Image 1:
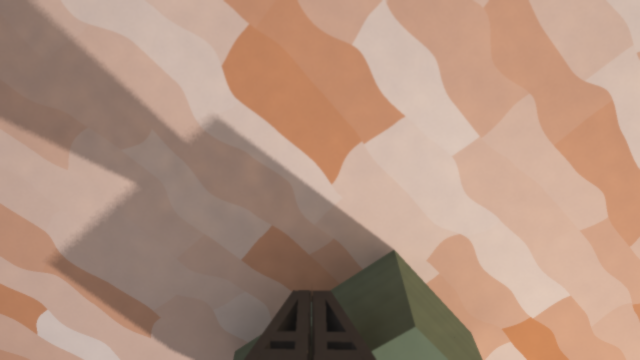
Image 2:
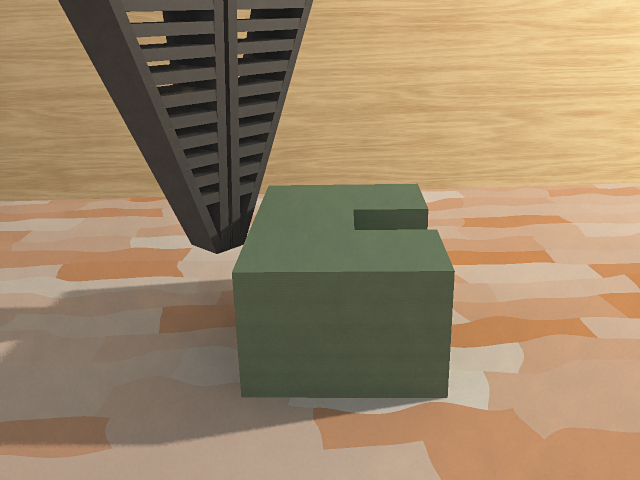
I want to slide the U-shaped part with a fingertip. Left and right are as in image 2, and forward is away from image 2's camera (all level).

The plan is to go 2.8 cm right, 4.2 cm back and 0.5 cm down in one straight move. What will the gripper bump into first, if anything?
The U-shaped part
